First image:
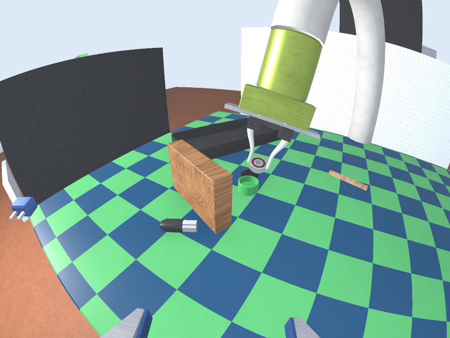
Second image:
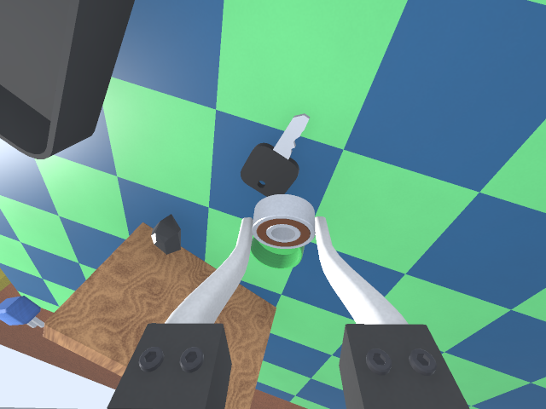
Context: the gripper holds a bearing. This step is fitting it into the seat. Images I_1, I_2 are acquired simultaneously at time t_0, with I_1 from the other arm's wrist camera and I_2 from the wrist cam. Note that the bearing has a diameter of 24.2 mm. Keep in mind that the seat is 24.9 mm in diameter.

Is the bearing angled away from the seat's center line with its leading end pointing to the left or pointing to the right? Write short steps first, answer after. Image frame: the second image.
Leading end at (284, 213)
10 mm back along its center line: (283, 234)
If it were straight, that would be at (278, 229)
The difference has a component of 5.9 px to the right
At about 2.67 px/mm, that's 5.9 / 2.67 = 2.2 mm
Its back end leans asin(2.2 / 10) = 13° that way, so its leading end points to the left
Answer: left

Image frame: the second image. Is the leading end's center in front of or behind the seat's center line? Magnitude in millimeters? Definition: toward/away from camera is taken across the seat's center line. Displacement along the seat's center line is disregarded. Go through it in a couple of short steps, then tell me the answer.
The second image: leading end at (284, 213), seat at (274, 251)
The first image: leading end at (257, 167), seat at (248, 180)
Let g be the gap along the axis, d the offset away from the second image's camera, and s the offset to the right in the second image
s ≈ -1.1 mm
In the second image it looks -15.5 mm out along the axis: 0.75 g + 0.66 d = -15.5
In the first image it looks 20.7 mm out along the axis: 0.83 g - 0.51 d - 0.22 s = 20.7
Solving: g = 6.0 mm, d = -30.3 mm
Answer: 30.3 mm in front

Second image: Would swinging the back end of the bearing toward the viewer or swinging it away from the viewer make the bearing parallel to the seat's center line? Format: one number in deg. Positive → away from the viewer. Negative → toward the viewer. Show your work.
Leading end at (284, 213)
10 mm back along its center line: (283, 234)
If it were straight, that would be at (278, 229)
The difference has a component of 4.1 px away from the viewer
At about 1.91 px/mm, that's 4.1 / 1.91 = 2.1 mm
Its back end leans asin(2.1 / 10) = 12° that way, so its leading end points toward the viewer
Answer: -12
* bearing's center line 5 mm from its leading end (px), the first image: (257, 164)
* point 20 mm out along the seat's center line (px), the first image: (249, 168)
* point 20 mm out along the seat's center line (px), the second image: (263, 284)
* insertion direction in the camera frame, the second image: [0.24, -0.59, 0.77]
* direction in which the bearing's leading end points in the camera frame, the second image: [0.07, -0.79, 0.61]
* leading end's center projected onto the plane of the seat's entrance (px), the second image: (287, 204)
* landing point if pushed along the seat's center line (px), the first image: (256, 170)

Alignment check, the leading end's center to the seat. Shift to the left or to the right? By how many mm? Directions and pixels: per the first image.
10.4 mm left

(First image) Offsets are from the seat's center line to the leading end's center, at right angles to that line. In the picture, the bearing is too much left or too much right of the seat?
Too much right
